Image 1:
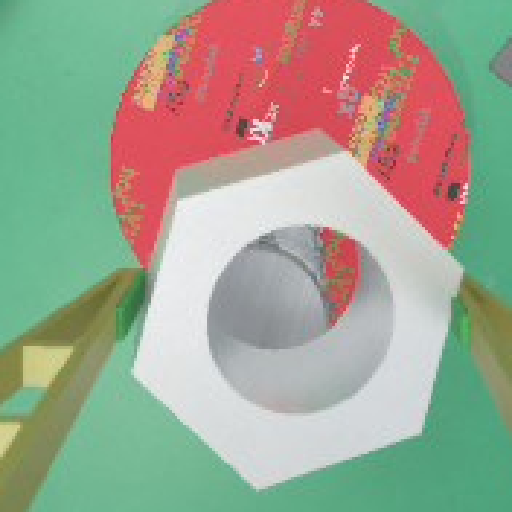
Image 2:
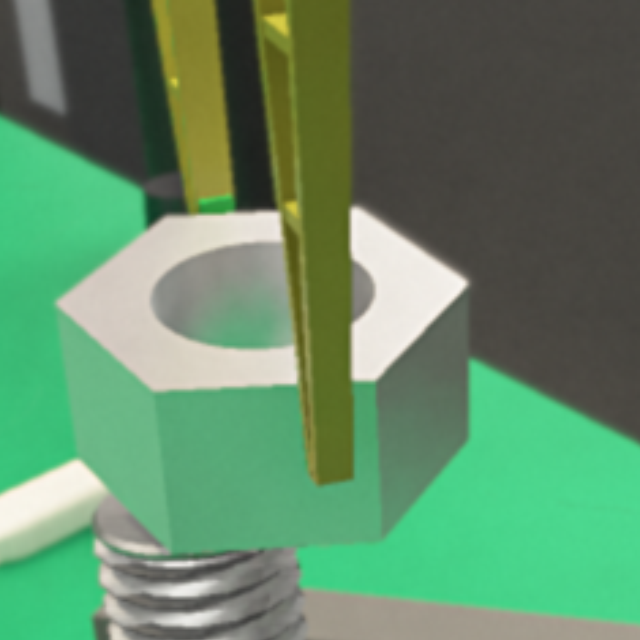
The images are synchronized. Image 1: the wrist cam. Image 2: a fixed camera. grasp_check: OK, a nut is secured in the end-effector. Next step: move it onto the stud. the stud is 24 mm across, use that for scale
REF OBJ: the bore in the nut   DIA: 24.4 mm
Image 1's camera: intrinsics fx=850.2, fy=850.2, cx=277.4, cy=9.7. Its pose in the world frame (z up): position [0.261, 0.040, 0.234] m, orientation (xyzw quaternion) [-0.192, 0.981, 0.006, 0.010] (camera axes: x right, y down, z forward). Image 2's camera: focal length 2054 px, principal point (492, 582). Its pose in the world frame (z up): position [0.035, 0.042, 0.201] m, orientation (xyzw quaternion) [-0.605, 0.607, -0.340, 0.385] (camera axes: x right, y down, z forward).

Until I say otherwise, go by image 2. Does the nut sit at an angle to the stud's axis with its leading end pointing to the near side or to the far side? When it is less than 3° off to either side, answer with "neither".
Far side

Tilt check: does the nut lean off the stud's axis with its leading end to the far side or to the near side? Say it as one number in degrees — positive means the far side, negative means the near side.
9

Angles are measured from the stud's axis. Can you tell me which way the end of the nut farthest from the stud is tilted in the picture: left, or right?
Right

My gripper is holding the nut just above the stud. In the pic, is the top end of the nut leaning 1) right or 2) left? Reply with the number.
1

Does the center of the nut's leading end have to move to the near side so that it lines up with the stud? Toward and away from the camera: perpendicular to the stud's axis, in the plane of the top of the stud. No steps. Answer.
No
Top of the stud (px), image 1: (256, 318)
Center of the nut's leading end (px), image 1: (279, 269)
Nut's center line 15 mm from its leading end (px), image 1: (295, 304)
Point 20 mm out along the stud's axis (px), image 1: (249, 373)
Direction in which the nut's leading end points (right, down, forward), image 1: [-0.14, -0.01, 0.99]
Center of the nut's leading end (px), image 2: (275, 451)
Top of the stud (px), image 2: (190, 503)
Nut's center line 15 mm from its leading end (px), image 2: (266, 336)
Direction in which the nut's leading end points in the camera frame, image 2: [0.00, 0.80, 0.60]
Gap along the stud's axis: 6.1 mm
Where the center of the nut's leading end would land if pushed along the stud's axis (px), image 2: (281, 500)
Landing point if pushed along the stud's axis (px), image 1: (280, 257)

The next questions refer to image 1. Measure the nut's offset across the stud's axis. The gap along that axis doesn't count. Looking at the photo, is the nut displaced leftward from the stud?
No

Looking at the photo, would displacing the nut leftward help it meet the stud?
Yes
